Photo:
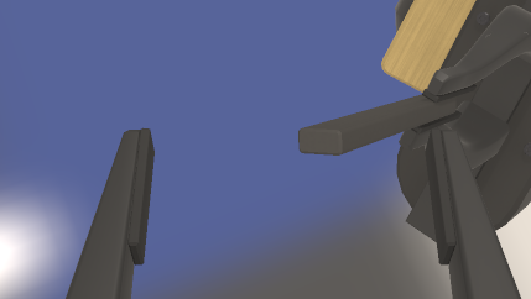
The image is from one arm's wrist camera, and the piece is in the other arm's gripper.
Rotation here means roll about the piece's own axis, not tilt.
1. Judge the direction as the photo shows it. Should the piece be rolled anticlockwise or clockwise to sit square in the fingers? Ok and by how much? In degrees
Clockwise, 29 degrees
